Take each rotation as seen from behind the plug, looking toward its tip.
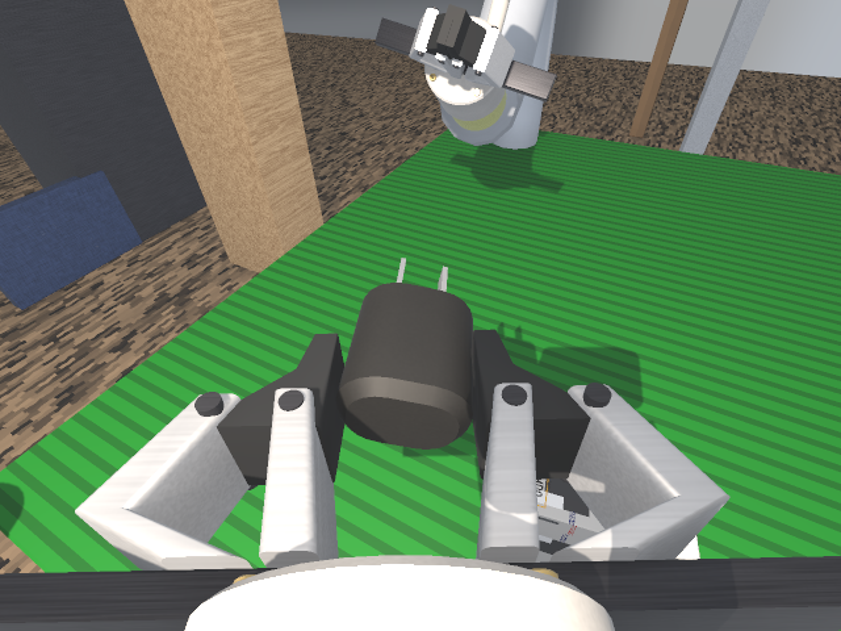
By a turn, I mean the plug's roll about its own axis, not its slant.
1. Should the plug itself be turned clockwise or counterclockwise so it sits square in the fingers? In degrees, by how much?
12 degrees counterclockwise
